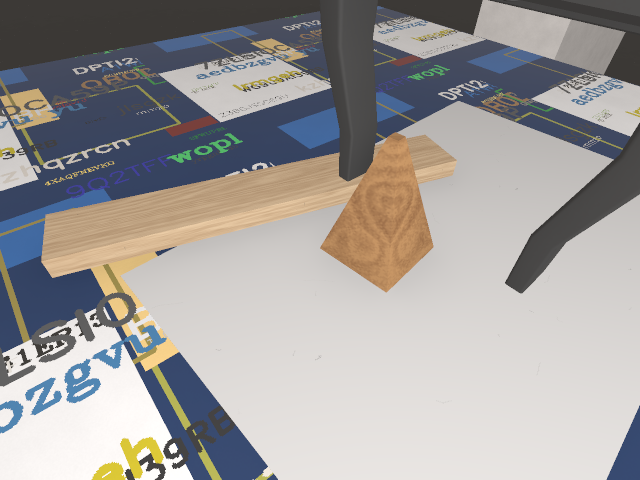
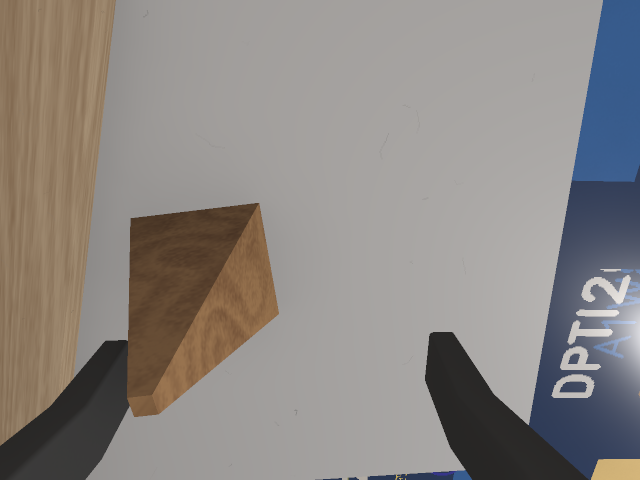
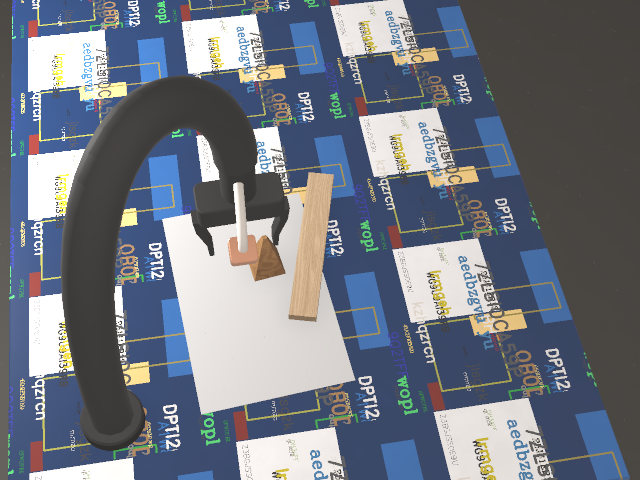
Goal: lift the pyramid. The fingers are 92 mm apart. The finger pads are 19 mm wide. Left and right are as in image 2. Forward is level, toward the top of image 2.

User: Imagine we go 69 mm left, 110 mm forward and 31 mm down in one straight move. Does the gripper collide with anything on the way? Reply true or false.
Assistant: false
